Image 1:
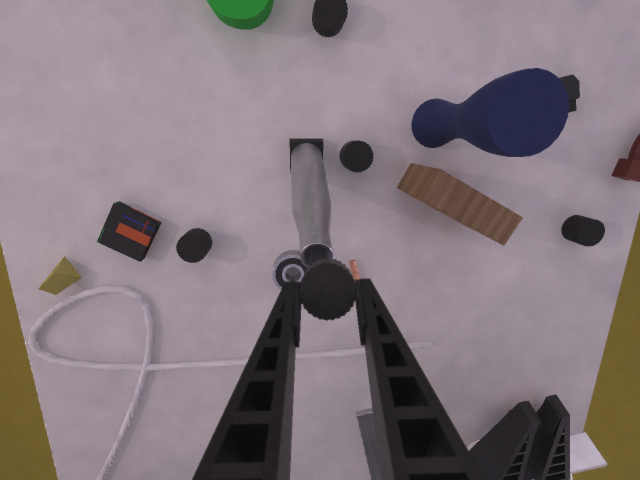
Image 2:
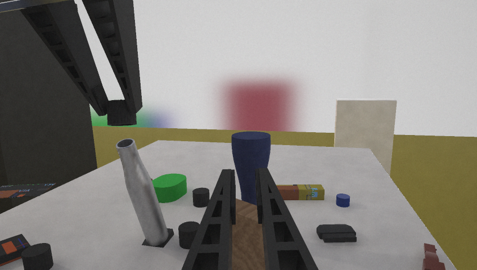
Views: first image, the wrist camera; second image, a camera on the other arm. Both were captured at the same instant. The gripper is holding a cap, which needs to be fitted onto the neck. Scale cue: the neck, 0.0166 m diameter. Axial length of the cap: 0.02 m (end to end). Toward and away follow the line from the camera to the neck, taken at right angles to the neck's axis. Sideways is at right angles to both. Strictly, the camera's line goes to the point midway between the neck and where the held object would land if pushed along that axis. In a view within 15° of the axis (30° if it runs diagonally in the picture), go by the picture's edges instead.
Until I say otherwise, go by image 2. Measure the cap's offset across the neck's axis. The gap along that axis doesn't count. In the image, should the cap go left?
Yes

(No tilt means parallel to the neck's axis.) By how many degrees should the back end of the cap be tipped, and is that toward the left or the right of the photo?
15.0°, toward the left.

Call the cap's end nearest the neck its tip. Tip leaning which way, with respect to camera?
Toward the camera.

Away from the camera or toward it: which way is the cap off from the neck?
toward
